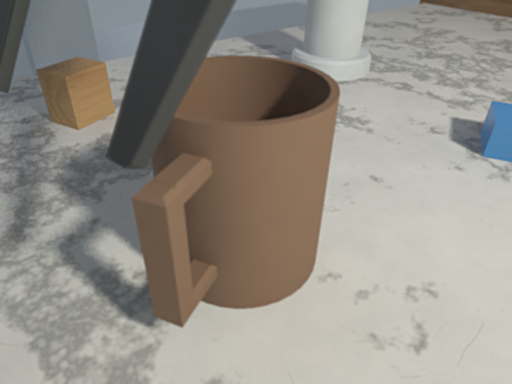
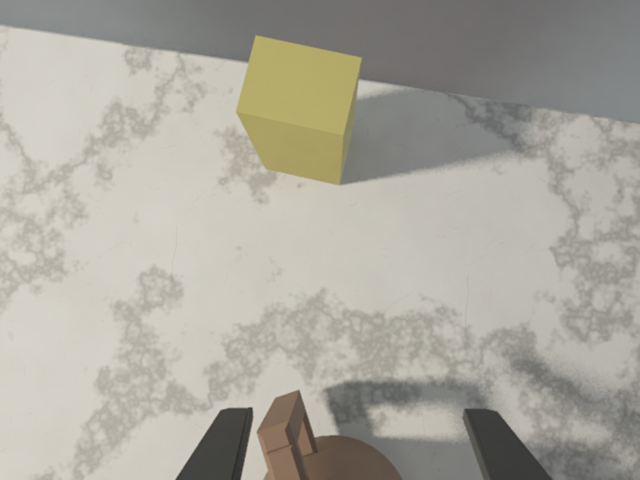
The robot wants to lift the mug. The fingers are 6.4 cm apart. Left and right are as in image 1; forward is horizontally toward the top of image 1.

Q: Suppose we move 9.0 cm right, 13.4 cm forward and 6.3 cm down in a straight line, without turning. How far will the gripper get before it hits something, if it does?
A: About 3.7 cm
